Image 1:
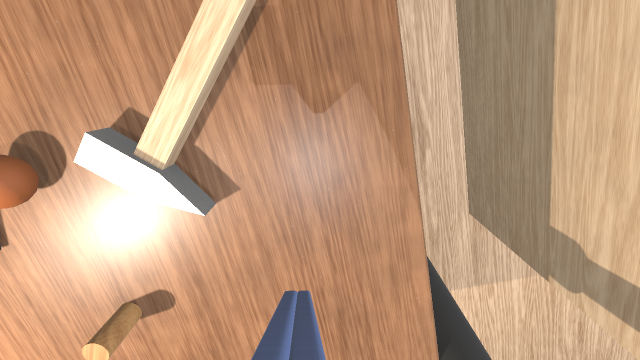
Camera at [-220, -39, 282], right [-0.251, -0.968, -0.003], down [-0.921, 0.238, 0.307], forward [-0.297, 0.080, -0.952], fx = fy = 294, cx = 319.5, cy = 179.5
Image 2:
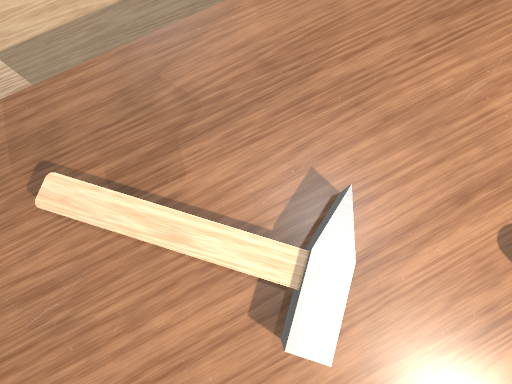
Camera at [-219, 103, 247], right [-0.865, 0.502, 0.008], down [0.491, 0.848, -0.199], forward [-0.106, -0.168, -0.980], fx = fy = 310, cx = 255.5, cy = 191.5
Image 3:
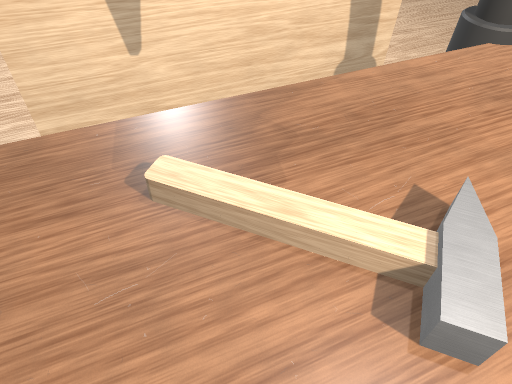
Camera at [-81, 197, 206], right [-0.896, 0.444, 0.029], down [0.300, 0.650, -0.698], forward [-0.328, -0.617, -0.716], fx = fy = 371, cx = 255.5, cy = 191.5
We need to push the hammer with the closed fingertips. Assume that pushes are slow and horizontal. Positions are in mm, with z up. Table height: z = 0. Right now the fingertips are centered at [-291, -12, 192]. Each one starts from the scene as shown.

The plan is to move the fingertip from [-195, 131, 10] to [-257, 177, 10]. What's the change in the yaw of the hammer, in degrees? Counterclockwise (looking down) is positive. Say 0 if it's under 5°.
45

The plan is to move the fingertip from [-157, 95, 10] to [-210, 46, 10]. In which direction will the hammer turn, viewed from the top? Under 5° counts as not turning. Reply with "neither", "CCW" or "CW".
CW

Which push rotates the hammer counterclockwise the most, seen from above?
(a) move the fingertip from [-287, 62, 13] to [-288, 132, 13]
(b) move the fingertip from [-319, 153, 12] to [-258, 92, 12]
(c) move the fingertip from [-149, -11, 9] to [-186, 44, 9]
(b)

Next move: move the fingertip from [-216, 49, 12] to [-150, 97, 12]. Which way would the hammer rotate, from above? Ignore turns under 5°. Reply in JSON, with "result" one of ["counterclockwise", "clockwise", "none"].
{"result": "counterclockwise"}

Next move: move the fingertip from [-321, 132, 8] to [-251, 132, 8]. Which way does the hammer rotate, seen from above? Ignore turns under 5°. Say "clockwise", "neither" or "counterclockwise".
counterclockwise

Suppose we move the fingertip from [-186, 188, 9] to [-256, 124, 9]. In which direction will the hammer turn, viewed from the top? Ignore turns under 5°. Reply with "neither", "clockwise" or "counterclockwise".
neither

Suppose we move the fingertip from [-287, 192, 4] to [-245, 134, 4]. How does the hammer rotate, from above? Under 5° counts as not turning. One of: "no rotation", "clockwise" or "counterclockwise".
no rotation

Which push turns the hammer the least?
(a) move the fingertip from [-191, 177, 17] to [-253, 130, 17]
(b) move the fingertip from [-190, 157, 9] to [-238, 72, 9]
(a)

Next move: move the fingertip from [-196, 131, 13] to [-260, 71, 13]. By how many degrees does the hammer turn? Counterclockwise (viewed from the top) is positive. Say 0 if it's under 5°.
-55

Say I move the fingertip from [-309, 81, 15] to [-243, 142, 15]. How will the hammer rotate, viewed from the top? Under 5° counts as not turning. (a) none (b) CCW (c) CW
c

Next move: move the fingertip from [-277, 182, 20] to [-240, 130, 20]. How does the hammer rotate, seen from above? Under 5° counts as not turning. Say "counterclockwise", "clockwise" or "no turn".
no turn

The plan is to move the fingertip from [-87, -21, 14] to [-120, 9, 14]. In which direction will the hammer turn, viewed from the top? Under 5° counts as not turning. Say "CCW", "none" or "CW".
none
